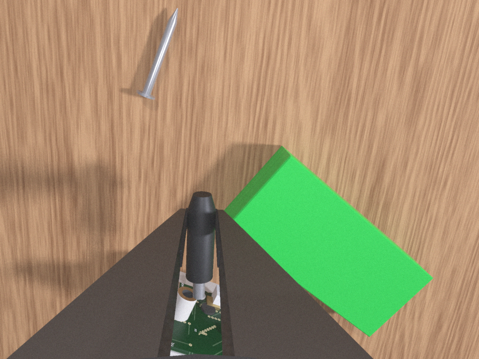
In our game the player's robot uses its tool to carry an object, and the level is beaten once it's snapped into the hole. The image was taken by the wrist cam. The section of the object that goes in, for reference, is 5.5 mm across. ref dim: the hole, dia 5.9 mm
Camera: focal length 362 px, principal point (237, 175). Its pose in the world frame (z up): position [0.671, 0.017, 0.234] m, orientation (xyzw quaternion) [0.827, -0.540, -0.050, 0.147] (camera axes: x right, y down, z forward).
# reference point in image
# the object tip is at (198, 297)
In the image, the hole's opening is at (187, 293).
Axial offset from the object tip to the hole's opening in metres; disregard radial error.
0.0040 m
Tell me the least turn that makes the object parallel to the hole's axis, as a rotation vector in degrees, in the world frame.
[0, -1, -21]
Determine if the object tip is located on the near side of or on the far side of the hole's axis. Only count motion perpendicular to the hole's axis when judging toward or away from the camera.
near side
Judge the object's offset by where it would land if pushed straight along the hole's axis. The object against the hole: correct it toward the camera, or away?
away
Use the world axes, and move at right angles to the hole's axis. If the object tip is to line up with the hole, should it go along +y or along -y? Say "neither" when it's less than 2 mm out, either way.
+y
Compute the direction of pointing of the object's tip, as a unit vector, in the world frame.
[-0.93, -0.36, 0.02]
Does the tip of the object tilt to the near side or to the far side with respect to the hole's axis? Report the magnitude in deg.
far side, 4 degrees
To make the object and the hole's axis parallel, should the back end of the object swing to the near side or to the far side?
far side
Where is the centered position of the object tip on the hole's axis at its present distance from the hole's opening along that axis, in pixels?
(191, 287)
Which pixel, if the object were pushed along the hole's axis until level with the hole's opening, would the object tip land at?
(195, 304)
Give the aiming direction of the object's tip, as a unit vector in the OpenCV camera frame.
[-0.06, 0.96, 0.27]
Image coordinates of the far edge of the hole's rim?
(189, 290)
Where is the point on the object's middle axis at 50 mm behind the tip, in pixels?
(202, 194)
